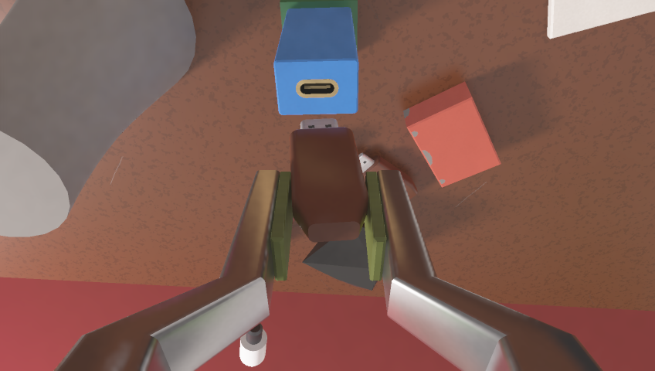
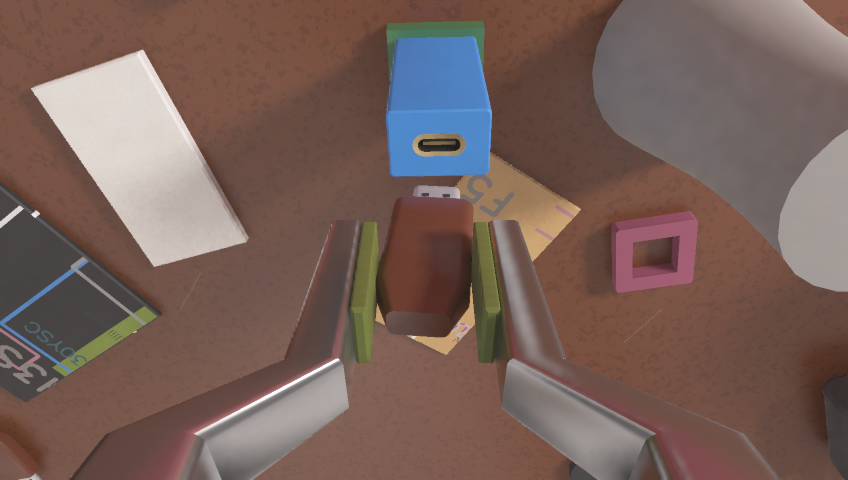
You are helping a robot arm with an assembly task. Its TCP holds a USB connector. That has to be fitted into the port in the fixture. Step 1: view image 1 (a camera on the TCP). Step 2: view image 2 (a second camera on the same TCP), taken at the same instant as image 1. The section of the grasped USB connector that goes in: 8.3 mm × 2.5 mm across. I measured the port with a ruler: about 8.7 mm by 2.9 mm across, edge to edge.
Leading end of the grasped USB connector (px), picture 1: x=318, y=123
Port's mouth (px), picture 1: x=317, y=88
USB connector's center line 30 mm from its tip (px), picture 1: x=331, y=216
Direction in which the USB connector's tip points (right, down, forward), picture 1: [-0.09, -0.63, 0.77]
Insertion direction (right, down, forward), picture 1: [0.00, -0.61, 0.79]
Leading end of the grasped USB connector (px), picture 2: x=437, y=191
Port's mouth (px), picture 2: x=439, y=145
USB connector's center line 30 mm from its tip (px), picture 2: x=420, y=305
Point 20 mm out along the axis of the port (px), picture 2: x=441, y=199
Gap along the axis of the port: 17.4 mm
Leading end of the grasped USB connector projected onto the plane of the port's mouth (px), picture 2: x=435, y=144
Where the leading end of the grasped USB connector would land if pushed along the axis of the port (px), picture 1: x=320, y=88
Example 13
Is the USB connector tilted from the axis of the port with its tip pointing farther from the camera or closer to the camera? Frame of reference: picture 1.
Closer
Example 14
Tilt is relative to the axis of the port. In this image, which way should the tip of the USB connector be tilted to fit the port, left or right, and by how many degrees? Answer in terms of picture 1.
Right, 5 degrees
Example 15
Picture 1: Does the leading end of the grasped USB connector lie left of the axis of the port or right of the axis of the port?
Right
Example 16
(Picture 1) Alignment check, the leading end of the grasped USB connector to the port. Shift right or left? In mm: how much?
Left, 0.7 mm
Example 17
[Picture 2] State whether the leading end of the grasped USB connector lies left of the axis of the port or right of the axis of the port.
Left
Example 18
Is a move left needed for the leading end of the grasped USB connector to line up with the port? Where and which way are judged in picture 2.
No
